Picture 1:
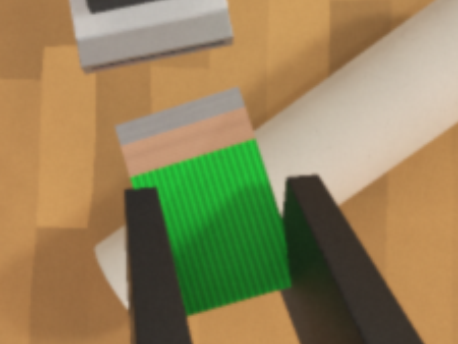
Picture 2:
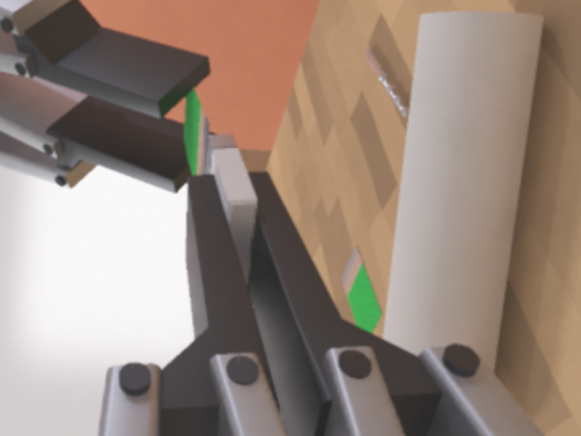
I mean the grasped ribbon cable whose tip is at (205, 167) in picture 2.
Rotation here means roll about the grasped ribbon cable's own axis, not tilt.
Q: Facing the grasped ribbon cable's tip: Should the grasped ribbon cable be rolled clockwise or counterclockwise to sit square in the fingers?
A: Counterclockwise
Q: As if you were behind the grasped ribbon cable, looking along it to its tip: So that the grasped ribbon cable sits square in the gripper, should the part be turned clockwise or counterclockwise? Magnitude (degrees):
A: Clockwise, 12°
